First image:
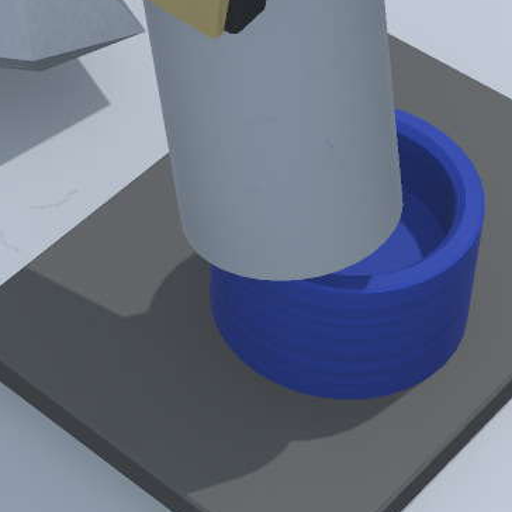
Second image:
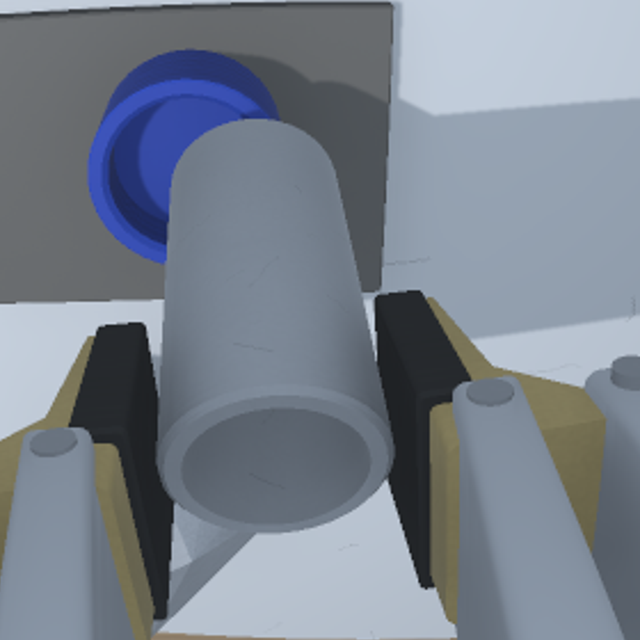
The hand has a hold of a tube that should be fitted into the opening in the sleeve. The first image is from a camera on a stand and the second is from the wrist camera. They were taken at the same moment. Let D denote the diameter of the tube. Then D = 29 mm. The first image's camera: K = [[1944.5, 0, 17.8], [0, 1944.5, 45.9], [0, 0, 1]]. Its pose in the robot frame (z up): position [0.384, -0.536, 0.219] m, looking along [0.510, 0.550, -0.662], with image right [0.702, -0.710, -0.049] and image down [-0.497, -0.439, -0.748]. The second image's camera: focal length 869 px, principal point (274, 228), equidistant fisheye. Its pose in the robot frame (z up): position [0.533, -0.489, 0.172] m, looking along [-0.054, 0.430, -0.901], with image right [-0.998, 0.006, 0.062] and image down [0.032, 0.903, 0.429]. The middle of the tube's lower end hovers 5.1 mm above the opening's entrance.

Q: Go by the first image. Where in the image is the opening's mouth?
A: (347, 189)
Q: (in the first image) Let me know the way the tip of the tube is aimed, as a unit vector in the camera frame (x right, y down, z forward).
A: [0.18, 0.82, 0.55]
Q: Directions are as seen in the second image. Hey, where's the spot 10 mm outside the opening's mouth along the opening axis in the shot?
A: (186, 200)
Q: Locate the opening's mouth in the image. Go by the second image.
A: (188, 178)
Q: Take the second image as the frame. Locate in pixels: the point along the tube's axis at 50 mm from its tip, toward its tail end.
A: (271, 406)
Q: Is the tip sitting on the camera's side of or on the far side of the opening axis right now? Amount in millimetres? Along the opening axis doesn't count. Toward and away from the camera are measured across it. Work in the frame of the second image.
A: Far side, 0.7 mm
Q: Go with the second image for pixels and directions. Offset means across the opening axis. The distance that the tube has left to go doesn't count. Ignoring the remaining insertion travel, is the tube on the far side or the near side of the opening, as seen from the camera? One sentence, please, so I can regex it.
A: It is on the far side.
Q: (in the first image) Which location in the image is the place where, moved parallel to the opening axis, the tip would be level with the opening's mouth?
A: (288, 232)
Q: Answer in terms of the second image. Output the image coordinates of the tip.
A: (254, 191)
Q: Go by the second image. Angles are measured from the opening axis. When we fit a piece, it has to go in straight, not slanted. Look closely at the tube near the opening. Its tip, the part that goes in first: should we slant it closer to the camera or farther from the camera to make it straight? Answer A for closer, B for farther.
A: B
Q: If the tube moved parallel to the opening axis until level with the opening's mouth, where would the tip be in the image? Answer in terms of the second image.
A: (252, 180)
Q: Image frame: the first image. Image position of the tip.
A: (290, 206)
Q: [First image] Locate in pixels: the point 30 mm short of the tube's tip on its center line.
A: (265, 17)
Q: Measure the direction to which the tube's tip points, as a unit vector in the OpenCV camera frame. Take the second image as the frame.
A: [-0.06, -0.59, 0.81]
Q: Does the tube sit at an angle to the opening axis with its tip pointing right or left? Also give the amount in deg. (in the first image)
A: Right, 9 degrees
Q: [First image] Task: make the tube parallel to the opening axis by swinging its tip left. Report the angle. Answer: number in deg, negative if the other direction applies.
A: 9
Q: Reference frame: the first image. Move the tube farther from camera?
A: Yes
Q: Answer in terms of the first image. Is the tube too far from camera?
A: No
